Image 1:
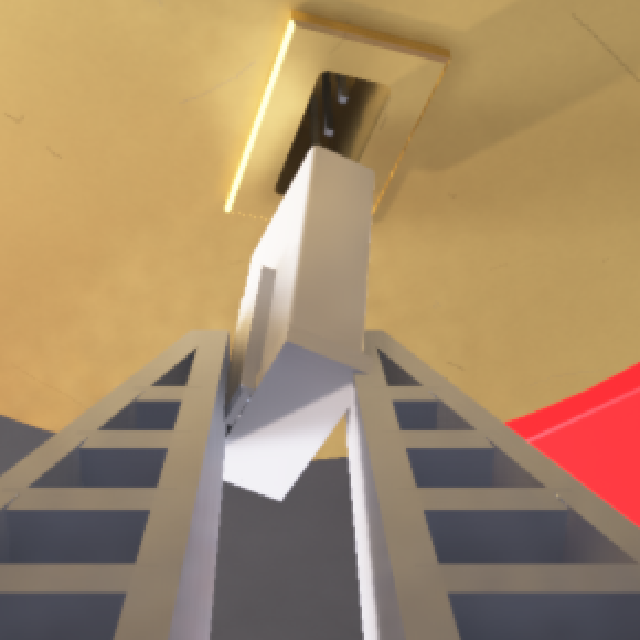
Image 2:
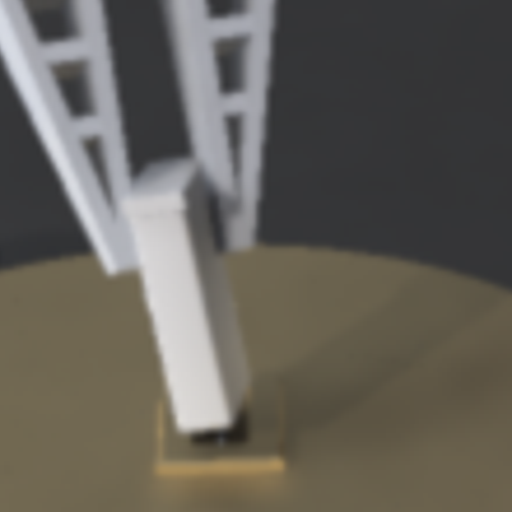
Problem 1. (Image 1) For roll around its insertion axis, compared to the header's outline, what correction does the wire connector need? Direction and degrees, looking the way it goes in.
Counterclockwise 7°
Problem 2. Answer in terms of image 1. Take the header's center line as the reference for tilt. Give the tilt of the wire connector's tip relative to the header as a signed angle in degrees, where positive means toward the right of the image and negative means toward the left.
+6°
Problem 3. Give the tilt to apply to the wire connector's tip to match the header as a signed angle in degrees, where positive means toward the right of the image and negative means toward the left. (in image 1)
-6°
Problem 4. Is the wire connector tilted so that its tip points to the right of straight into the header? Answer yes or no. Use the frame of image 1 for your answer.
yes
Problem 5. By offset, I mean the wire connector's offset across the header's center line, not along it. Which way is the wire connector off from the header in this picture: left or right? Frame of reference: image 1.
left
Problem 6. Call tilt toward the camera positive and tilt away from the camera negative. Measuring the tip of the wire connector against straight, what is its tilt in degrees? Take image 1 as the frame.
-10°
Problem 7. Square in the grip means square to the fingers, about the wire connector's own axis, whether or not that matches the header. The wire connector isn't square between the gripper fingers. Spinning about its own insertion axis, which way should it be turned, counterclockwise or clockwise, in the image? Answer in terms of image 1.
counterclockwise
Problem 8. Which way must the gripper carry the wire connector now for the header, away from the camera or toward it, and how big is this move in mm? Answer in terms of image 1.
Toward the camera, 5.5 mm.
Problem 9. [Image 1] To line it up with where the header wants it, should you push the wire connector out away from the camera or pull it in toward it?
Pull in
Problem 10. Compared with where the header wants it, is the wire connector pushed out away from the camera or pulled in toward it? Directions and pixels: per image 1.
Pushed out
